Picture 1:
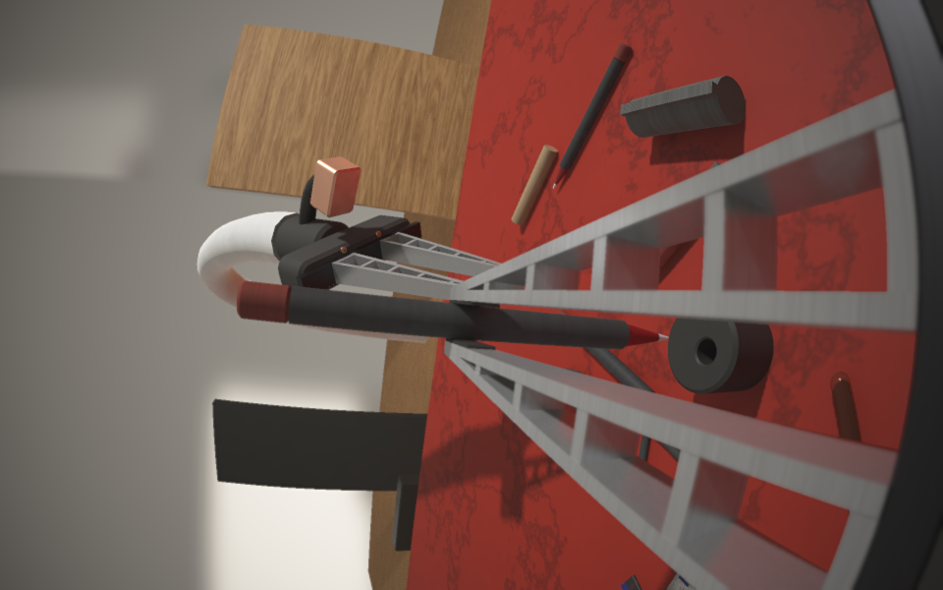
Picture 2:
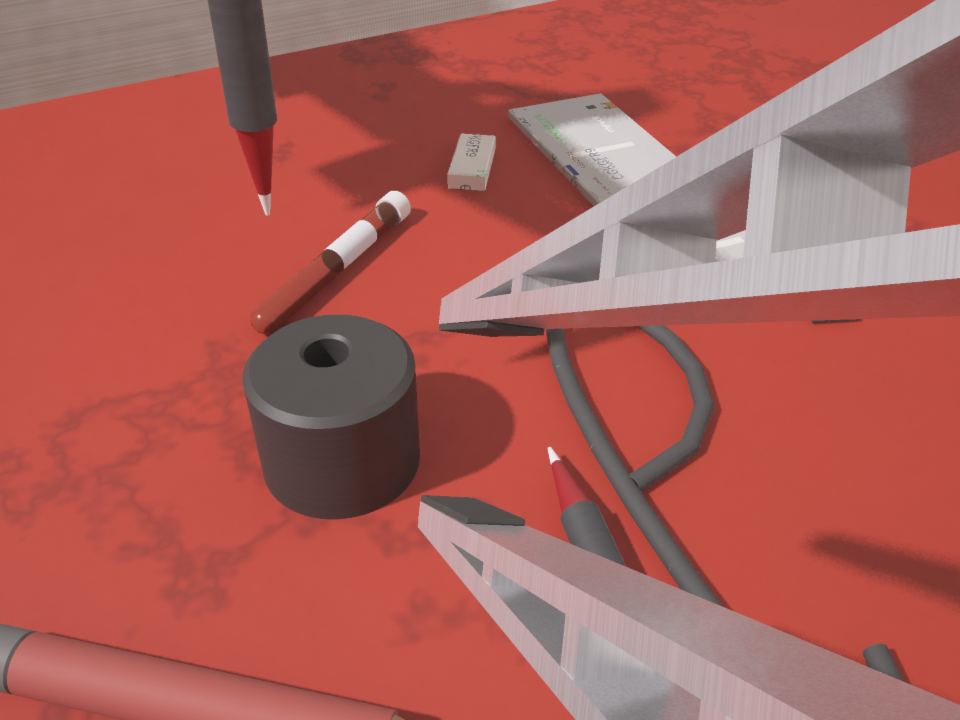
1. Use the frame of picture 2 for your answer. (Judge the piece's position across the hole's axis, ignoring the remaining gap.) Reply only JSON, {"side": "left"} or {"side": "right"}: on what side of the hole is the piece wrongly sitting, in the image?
{"side": "left"}

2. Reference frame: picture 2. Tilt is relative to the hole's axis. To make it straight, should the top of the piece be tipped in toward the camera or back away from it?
It should be tipped 2 degrees back away from the camera.

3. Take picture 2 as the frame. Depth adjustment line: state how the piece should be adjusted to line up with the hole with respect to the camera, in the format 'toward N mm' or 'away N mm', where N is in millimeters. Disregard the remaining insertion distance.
toward 6.9 mm

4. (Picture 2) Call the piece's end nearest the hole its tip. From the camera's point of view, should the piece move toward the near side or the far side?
Toward the near side.
